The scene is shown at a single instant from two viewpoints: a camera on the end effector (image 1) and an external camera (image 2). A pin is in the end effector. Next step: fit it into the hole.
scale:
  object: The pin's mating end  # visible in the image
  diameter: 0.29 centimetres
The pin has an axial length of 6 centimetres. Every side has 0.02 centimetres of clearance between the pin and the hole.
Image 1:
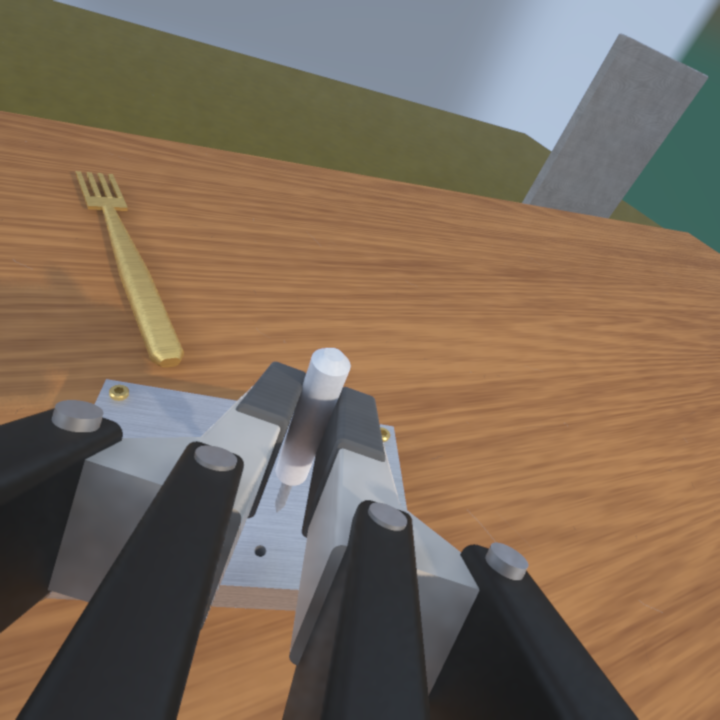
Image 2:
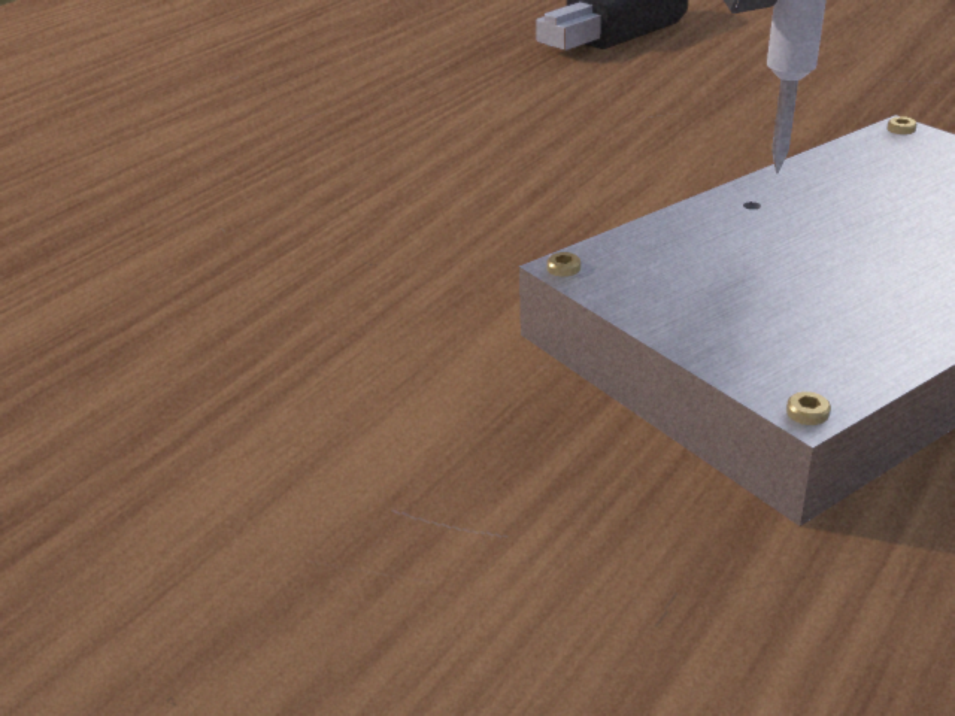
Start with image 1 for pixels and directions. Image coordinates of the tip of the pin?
(276, 512)

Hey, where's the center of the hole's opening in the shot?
(260, 551)

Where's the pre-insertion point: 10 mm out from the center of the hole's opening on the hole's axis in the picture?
(267, 533)

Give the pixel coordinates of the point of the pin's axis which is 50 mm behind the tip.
(321, 388)

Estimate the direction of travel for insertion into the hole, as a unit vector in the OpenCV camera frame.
[-0.32, 0.72, 0.62]

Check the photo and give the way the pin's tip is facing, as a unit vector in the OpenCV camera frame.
[-0.30, 0.72, 0.63]

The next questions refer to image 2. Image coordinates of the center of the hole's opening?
(752, 205)

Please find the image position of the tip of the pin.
(777, 173)

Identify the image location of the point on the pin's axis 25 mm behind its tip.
(795, 31)

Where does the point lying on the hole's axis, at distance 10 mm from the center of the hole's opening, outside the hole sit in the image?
(757, 155)

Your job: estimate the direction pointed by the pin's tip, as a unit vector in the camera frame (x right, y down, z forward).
[0.03, 0.84, 0.55]

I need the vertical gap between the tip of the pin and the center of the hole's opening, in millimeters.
9.6 mm

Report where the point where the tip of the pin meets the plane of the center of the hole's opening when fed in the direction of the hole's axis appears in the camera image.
(771, 221)

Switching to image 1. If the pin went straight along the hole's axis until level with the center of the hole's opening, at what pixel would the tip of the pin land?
(270, 529)

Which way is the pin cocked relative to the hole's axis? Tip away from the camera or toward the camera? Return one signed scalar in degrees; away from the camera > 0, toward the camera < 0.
0

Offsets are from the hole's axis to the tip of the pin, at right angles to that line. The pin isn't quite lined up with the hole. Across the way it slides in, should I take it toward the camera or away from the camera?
toward

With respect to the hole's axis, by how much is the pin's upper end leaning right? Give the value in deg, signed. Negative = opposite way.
-1

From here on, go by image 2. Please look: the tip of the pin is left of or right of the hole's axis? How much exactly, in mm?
right, 3.8 mm

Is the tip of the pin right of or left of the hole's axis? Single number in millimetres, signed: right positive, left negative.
3.8
